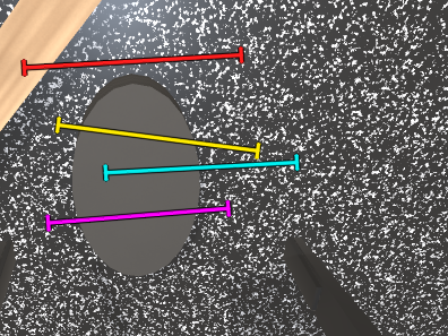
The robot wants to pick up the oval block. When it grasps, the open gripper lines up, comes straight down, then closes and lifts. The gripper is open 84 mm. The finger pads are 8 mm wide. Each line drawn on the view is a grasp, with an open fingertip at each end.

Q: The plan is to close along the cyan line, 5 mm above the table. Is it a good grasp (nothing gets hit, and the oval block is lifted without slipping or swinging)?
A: No.
